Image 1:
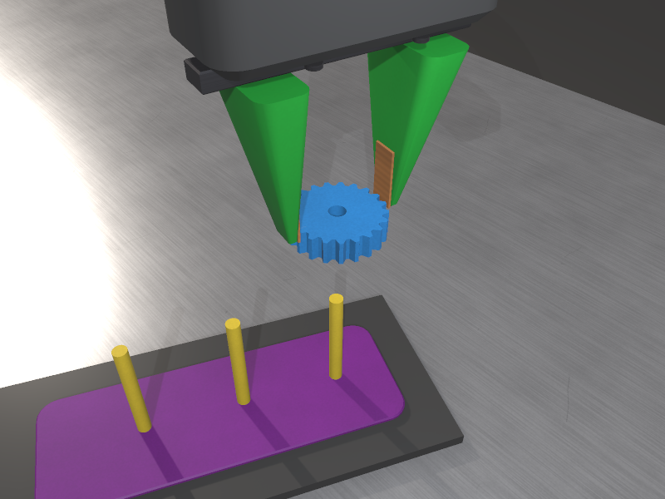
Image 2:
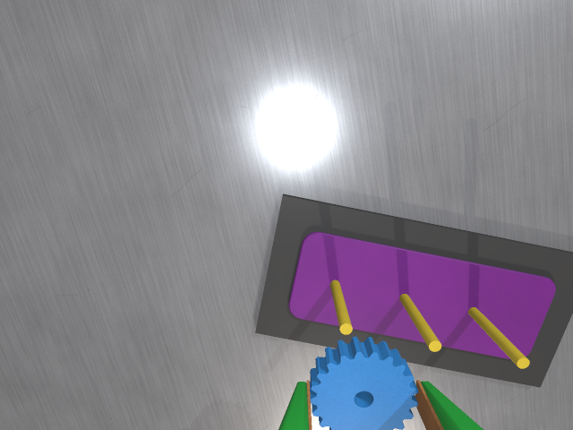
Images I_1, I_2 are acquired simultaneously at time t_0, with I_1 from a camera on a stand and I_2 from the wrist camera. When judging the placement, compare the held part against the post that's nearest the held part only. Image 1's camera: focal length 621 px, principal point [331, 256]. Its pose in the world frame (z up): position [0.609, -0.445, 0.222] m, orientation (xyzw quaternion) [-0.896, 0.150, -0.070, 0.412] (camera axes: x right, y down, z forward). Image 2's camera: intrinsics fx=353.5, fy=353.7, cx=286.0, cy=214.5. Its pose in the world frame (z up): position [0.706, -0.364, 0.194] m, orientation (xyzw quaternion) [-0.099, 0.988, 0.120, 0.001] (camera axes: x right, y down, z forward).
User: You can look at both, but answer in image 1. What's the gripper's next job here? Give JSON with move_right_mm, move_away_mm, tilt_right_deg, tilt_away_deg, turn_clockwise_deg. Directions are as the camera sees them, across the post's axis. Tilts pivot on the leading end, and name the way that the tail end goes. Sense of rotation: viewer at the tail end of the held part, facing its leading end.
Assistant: {"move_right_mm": 0.0, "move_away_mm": 0.0, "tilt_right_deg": 0, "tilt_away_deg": 0, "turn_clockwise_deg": 0}

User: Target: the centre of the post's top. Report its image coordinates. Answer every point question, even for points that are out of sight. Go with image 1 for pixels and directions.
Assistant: [336, 298]

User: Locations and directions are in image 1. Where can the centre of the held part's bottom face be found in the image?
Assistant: [336, 230]

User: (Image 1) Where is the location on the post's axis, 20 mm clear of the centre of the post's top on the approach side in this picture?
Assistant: [336, 259]

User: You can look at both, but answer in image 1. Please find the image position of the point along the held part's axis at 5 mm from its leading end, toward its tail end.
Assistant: [337, 219]

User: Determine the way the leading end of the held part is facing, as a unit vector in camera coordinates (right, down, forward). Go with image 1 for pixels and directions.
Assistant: [-0.01, 0.76, 0.65]

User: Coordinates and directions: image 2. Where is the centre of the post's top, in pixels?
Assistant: [346, 329]

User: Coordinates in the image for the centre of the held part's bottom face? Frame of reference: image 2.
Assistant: [359, 381]

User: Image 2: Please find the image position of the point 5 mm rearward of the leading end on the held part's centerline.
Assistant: [361, 391]

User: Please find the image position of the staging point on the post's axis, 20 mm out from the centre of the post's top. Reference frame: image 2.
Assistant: [353, 357]

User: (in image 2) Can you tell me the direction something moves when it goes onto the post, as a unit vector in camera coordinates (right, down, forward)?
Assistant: [0.03, -0.24, 0.97]

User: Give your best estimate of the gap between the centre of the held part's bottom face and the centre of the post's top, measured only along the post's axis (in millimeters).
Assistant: 33

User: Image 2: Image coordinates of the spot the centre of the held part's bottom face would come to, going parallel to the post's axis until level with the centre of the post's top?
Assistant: [346, 329]

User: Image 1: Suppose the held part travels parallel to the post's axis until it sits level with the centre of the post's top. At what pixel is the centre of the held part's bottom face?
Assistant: [336, 298]
